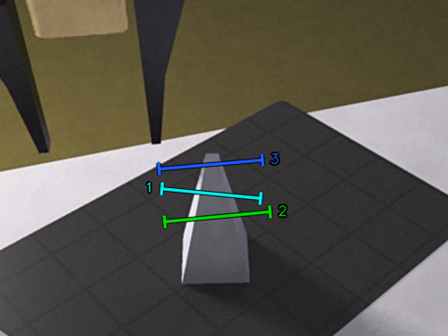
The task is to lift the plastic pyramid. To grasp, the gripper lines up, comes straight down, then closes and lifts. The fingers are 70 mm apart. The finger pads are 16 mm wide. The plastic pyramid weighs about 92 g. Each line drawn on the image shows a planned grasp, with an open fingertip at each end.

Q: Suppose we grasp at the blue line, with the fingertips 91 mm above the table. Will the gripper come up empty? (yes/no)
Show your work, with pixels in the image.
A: Open fingertips: (159, 169) and (262, 160)
Way in: clear.
The fingers overlap it by 7 mm from their tips.
Width at the pads: 12 mm
Once gripped, the pads press on it about 10° from head-on.
Weight: about 92 g
Center of mass: (214, 231), 1 mm horizontally from the middle of where it's gripped
The pads can hold that.
Answer: no
